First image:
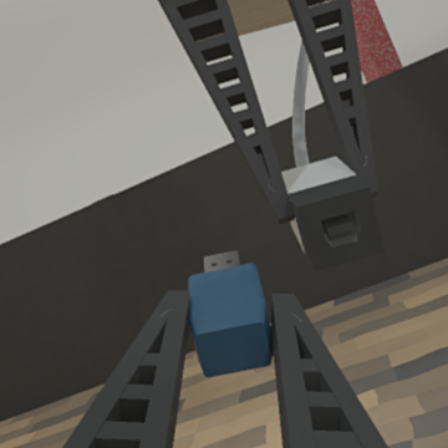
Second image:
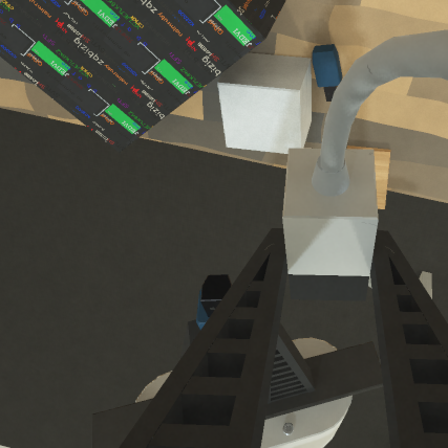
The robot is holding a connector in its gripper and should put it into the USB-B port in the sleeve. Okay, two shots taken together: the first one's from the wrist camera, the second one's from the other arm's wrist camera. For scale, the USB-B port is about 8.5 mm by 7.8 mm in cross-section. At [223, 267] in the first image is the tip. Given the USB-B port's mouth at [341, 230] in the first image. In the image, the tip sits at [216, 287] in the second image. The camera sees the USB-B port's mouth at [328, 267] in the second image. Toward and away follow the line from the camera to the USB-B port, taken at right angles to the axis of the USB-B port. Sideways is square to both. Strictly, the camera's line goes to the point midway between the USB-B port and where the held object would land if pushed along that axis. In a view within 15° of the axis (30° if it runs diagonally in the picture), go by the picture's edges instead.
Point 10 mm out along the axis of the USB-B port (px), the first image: [351, 243]
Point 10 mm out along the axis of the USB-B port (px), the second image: [328, 284]
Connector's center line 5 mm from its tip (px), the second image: [219, 294]
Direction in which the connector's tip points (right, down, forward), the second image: [-0.01, -0.64, -0.77]
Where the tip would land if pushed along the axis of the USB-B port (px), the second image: [211, 272]
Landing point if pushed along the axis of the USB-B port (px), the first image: [222, 254]

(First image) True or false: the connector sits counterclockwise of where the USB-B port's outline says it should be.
False.

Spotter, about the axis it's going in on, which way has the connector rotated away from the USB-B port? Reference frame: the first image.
Clockwise

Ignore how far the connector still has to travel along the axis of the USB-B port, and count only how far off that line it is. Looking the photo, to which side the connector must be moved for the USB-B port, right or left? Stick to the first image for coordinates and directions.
Right

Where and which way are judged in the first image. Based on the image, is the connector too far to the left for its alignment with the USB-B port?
Yes

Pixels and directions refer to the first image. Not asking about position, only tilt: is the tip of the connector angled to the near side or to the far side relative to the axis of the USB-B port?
Near side
